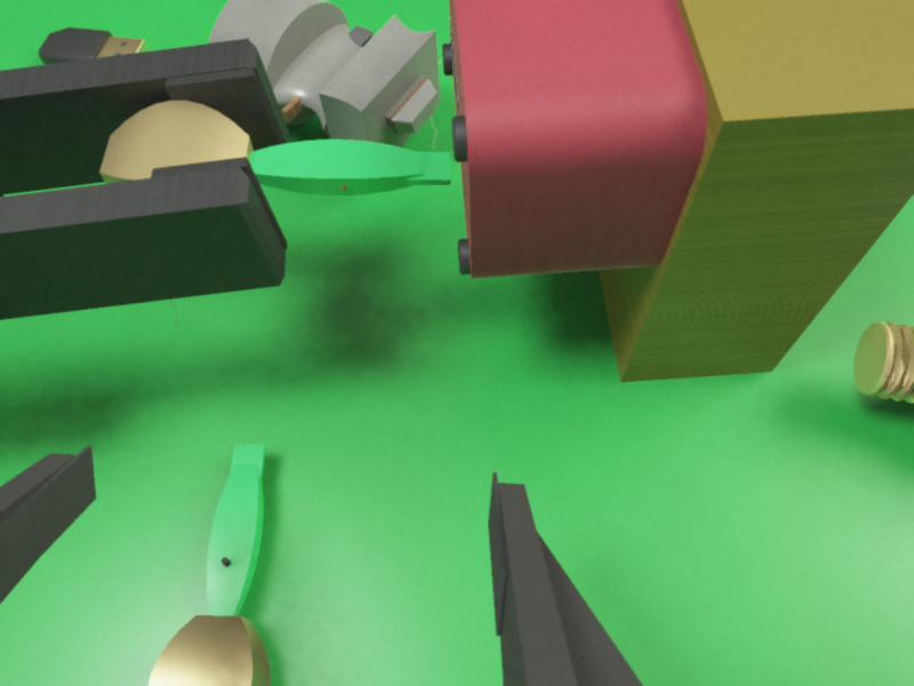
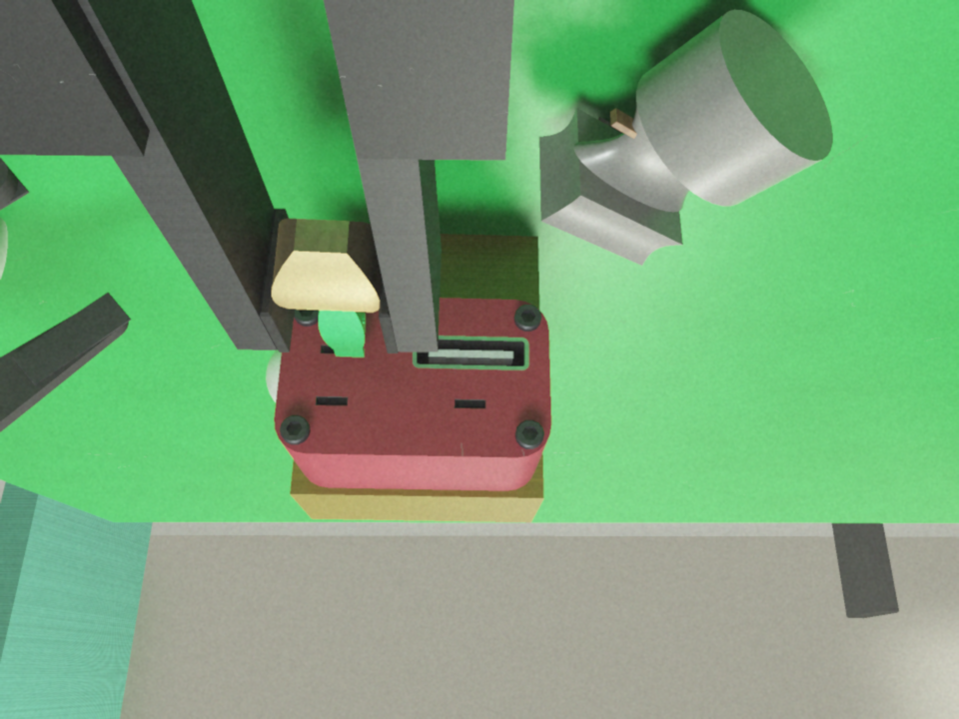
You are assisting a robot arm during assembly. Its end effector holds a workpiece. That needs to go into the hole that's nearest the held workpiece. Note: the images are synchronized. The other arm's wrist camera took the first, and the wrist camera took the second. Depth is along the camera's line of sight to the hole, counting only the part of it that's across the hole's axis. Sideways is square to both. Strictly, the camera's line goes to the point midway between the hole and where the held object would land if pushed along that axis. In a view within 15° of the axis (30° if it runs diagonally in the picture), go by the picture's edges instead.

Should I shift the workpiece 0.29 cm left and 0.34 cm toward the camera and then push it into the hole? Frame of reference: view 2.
Not yet. That move goes the wrong way. Swing the workpiece's back end 4 degrees away from the camera, pivoting on its tip. Move the workpiece 0.29 cm left and 0.34 cm away from the camera. Then guide it straight in.

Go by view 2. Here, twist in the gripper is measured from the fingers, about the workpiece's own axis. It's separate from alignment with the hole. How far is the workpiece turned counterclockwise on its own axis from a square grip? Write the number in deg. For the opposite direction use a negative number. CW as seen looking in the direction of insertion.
0
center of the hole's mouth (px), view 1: (465, 191)
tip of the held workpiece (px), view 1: (450, 168)
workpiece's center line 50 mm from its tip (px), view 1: (176, 166)
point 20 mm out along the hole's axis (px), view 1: (357, 198)
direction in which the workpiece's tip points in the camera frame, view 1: [1.00, 0.00, 0.04]
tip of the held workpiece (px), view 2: (350, 353)
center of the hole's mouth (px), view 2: (336, 349)
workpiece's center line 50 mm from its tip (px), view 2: (328, 265)
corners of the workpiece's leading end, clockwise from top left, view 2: (336, 350), (364, 351), (364, 357), (335, 356)
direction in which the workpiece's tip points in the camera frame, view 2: [-0.08, 0.32, 0.95]
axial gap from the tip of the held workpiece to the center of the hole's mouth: 0.25 cm
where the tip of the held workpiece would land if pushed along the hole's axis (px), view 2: (351, 357)
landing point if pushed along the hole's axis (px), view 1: (463, 167)

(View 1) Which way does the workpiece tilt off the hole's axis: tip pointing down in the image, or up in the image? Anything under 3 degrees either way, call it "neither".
down

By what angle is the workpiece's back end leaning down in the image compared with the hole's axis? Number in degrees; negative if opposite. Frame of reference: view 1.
-4

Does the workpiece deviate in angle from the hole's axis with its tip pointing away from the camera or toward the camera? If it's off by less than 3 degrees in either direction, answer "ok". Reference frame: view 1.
ok
